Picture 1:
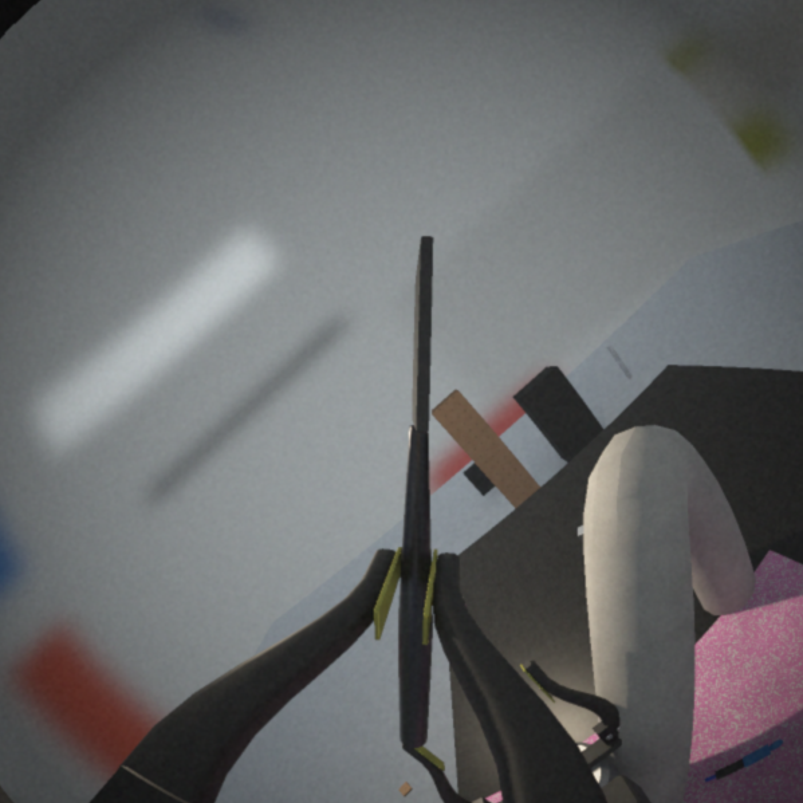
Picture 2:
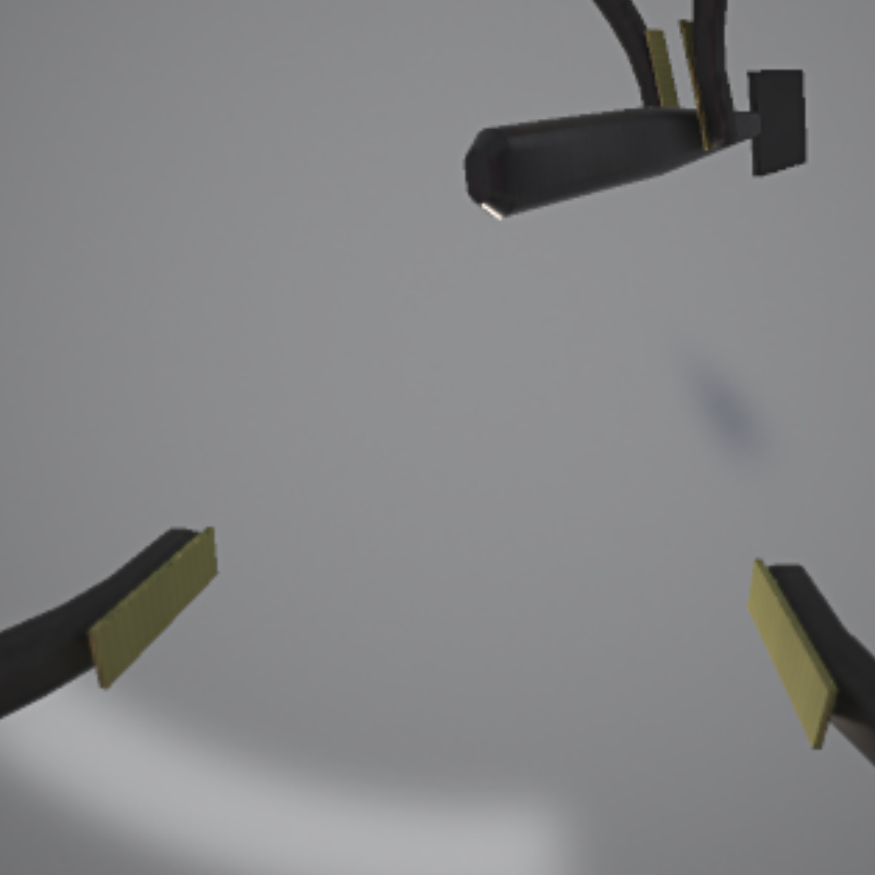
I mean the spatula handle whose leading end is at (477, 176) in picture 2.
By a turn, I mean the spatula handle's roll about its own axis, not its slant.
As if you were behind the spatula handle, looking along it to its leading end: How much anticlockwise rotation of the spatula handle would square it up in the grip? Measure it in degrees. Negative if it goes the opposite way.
-8
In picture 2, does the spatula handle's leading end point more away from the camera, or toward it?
Toward
